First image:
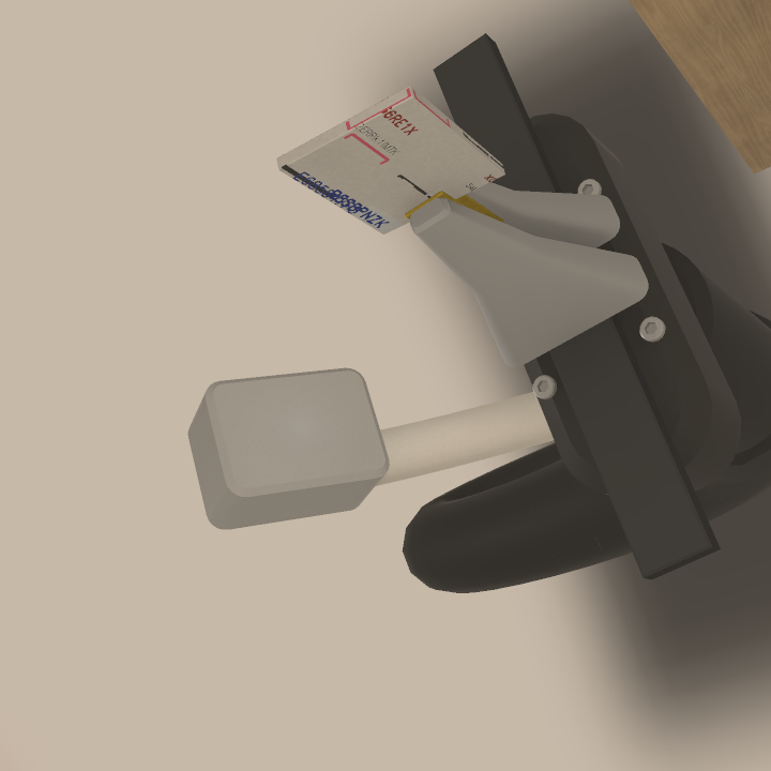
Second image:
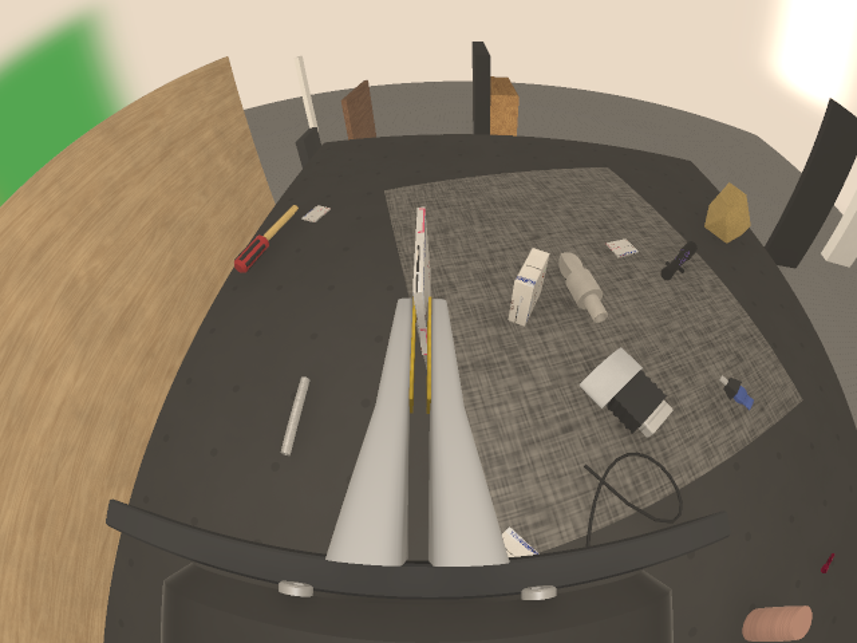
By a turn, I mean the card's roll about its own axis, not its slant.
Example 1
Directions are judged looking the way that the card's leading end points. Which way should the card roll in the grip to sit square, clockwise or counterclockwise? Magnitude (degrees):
5° clockwise

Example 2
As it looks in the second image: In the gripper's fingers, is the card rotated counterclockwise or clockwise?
counterclockwise

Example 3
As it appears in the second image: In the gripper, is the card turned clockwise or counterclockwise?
counterclockwise

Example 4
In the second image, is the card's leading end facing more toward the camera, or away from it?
away

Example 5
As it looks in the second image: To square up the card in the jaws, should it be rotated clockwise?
yes
